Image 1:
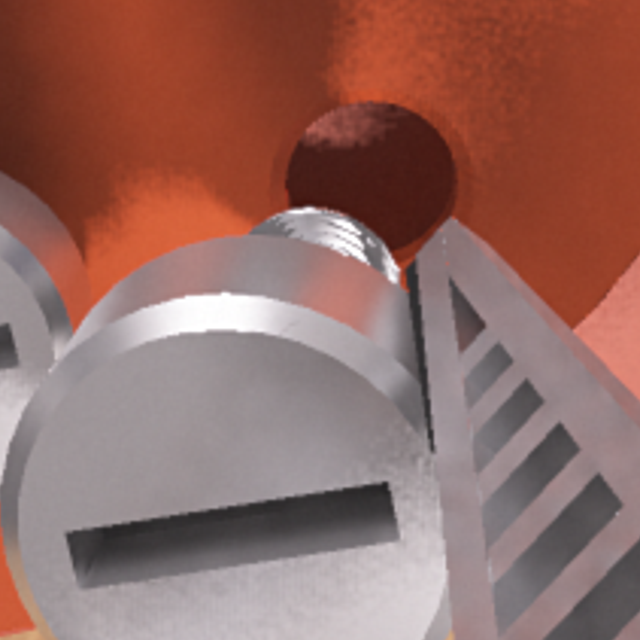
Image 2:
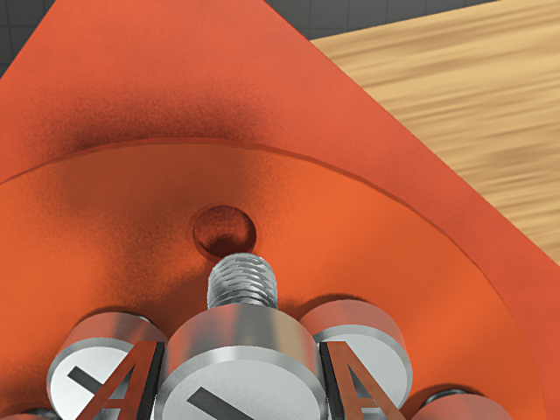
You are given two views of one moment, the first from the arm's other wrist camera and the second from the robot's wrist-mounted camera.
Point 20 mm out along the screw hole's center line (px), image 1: (378, 240)
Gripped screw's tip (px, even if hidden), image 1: (313, 291)
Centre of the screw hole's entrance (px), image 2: (223, 237)
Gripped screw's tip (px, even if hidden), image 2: (242, 280)
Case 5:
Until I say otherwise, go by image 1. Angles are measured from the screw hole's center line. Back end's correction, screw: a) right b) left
a
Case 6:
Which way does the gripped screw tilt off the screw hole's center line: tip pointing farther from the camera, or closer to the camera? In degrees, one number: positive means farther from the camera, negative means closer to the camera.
1
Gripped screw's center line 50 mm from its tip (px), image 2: (241, 397)
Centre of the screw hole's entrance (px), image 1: (372, 189)
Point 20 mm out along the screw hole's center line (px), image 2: (217, 263)
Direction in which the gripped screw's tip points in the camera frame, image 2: [-0.04, -0.43, 0.90]
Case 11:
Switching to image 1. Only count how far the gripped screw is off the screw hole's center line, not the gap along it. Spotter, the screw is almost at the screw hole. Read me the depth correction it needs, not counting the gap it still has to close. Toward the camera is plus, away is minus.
+3.8 mm
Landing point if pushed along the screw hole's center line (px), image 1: (312, 223)
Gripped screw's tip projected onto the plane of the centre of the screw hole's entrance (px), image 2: (248, 247)
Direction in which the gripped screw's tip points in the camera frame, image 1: [0.08, -0.20, 0.98]
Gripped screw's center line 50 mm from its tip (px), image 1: (246, 490)
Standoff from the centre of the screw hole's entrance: 2.46 cm
